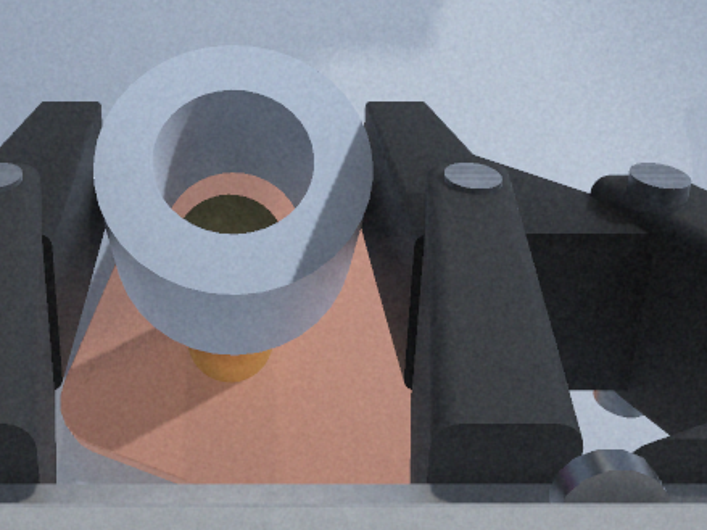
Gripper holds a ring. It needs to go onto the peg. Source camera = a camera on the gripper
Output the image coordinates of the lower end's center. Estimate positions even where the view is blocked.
(233, 234)
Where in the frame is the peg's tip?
(229, 244)
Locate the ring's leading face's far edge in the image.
(232, 131)
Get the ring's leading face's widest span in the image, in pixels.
237 px
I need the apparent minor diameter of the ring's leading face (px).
222 px
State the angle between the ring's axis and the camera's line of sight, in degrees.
24 deg
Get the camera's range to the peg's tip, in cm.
10.8 cm
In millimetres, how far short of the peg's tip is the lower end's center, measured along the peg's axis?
2 mm
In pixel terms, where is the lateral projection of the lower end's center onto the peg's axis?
(229, 237)
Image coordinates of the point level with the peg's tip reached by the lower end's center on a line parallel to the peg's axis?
(233, 241)
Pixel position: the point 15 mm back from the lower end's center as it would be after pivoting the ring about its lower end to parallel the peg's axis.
(233, 177)
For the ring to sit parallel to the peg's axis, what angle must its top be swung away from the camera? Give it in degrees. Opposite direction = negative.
0
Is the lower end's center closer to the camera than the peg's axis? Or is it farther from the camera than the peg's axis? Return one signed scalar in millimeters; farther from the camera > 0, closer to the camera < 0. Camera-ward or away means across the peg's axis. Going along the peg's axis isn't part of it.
0
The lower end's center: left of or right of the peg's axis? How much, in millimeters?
0 mm
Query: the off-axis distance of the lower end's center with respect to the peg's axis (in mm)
1 mm
